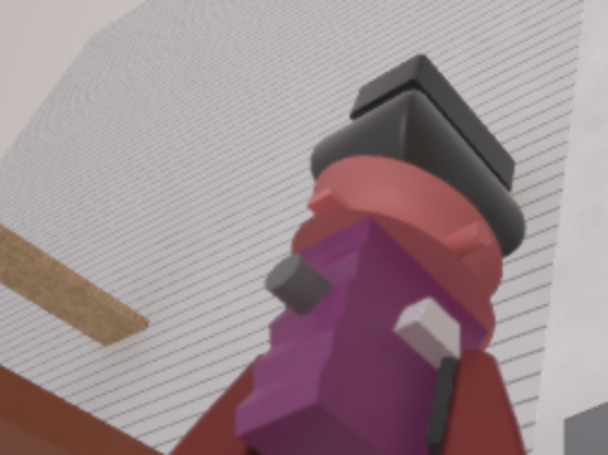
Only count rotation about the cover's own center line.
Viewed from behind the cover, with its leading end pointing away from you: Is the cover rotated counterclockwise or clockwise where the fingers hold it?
Counterclockwise
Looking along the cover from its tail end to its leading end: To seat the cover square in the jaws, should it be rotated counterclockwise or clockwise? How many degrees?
Clockwise, 31°
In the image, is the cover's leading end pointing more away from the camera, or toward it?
Away
